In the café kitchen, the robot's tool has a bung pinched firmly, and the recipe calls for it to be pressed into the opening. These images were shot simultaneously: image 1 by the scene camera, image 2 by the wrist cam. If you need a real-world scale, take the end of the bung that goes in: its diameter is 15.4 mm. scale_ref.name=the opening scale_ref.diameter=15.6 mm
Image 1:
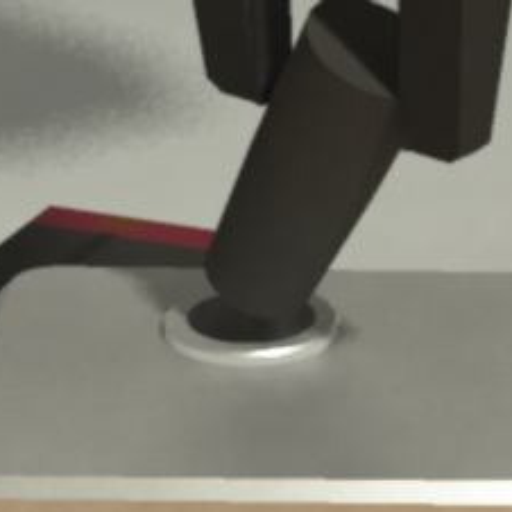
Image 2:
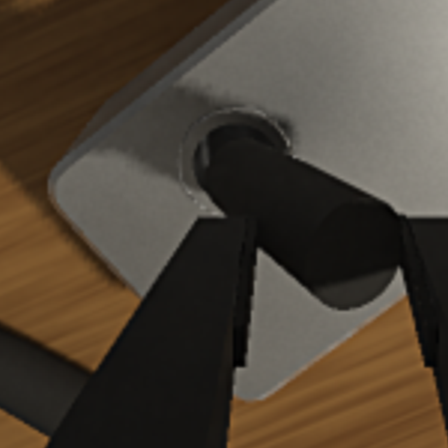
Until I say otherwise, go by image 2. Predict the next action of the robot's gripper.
Swing the bung's back end 28° to the left and 8° away from the viewer, pivoting on its leading end. Shift the bung 1.0 mm to the left. Then push it straight in.

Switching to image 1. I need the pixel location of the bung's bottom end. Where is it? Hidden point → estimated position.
[256, 278]

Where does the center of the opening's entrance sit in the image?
[251, 316]

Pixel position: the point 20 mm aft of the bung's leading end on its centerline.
[317, 159]

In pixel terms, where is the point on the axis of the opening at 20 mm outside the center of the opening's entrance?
[246, 160]

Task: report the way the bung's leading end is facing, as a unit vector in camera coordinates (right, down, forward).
[-0.41, 0.62, 0.66]

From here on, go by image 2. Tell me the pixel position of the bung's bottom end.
[239, 175]

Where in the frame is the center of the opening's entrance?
[236, 164]

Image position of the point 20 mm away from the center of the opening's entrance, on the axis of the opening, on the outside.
[227, 208]

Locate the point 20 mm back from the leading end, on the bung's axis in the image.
[295, 212]

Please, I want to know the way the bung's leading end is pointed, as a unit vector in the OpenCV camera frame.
[-0.49, -0.15, 0.86]

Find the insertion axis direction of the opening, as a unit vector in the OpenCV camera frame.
[0.00, -0.20, 0.98]

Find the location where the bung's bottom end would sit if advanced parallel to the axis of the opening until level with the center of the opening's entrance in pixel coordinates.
[241, 164]

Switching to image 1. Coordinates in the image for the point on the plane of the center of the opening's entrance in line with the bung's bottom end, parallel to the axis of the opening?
[257, 318]
